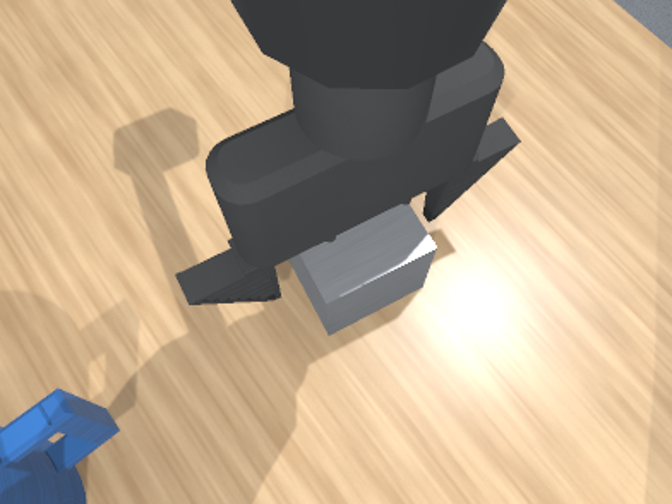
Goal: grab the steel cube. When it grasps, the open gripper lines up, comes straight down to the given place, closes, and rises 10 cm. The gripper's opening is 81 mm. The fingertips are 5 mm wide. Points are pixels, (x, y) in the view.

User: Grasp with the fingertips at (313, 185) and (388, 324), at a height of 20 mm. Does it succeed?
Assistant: Yes.
